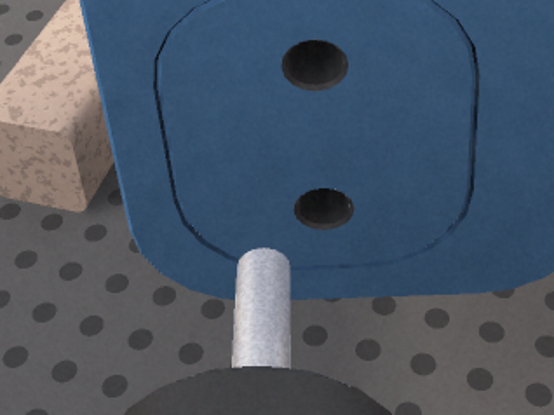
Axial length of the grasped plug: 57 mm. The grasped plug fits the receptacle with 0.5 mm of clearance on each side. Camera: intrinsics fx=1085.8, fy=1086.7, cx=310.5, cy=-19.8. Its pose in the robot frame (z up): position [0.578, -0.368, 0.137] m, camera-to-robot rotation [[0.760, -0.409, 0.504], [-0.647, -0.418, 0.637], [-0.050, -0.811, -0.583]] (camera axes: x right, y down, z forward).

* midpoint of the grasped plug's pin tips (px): (261, 342)
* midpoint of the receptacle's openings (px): (319, 141)
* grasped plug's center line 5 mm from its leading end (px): (260, 390)
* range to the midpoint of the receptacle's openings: 10.6 cm
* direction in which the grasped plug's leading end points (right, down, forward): [-0.02, -0.51, 0.86]
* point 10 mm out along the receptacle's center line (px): (320, 220)
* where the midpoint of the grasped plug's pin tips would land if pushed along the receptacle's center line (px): (267, 196)
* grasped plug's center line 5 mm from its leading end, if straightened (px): (259, 393)
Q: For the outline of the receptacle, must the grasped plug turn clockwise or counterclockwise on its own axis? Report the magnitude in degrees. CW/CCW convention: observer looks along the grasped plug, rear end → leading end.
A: counterclockwise, 5°
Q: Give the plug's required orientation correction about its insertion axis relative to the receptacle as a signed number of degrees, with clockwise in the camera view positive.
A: -5°
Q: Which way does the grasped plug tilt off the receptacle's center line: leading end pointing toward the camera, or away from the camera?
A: away
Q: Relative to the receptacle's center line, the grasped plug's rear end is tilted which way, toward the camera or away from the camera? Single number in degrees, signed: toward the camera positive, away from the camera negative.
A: +5
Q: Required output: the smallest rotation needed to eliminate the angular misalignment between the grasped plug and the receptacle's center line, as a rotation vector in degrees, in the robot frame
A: [4, -3, -1]
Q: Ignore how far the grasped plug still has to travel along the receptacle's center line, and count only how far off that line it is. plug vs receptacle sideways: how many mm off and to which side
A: 5.0 mm, left
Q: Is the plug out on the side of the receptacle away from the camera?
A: Yes
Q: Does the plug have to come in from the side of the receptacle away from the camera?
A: Yes
